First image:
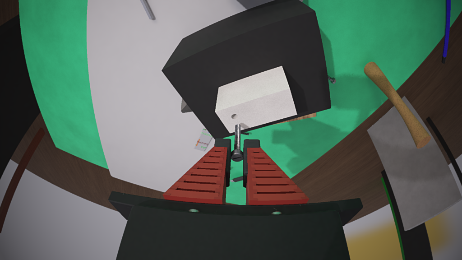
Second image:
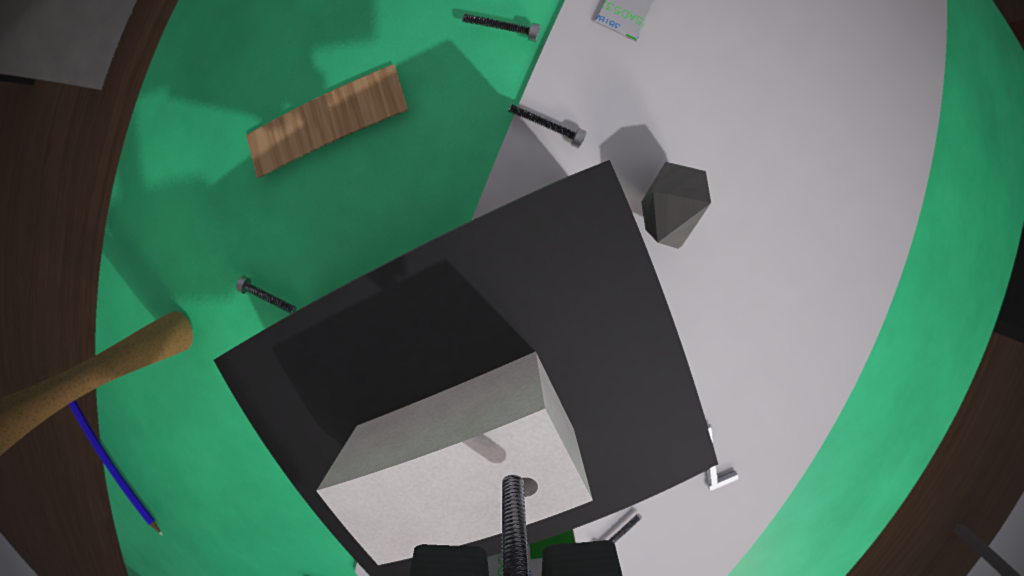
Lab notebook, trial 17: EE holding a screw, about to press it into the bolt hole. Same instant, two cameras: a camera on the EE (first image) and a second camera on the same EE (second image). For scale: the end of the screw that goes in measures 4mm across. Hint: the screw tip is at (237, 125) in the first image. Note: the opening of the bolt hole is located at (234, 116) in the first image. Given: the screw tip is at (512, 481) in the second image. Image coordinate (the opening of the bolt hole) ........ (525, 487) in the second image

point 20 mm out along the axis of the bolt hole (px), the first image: (234, 139)
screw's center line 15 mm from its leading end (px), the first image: (237, 140)
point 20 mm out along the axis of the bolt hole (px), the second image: (529, 563)
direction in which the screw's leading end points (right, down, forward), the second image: [-0.03, -0.33, 0.94]
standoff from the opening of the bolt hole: 4.1 mm
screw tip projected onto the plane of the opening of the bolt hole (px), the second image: (512, 468)
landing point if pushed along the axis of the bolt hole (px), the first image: (237, 121)
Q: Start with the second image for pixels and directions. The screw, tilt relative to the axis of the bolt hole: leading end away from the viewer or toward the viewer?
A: toward
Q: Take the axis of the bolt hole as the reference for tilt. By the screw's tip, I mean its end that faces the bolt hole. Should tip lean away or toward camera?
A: away
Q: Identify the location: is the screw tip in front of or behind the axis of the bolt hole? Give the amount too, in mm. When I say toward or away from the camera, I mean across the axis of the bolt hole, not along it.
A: 4.8 mm in front
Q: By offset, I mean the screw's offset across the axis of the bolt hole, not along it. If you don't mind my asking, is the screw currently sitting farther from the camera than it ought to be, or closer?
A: closer
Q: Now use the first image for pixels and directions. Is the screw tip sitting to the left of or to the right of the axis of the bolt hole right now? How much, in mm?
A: 2.3 mm right
